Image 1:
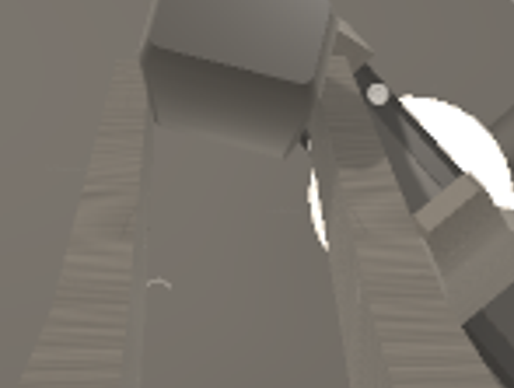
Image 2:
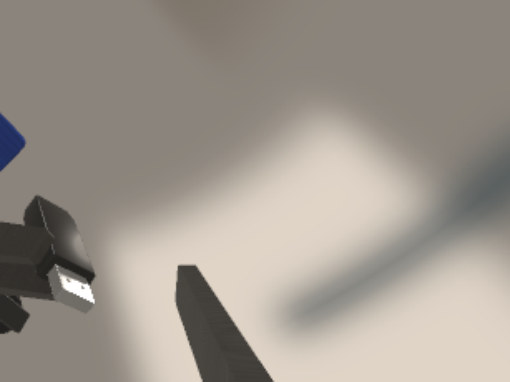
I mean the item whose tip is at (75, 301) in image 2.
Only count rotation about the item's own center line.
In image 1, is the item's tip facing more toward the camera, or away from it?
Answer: Away

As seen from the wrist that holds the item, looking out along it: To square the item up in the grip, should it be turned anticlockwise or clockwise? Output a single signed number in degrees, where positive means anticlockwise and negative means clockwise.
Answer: 15.8

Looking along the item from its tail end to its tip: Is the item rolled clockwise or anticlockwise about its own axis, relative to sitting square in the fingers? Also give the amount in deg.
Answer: Clockwise, 15.8 degrees

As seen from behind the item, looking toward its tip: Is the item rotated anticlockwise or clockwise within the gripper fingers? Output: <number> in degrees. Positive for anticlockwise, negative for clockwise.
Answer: -15.8

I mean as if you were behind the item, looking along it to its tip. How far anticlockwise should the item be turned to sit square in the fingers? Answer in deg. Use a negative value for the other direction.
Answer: 15.8
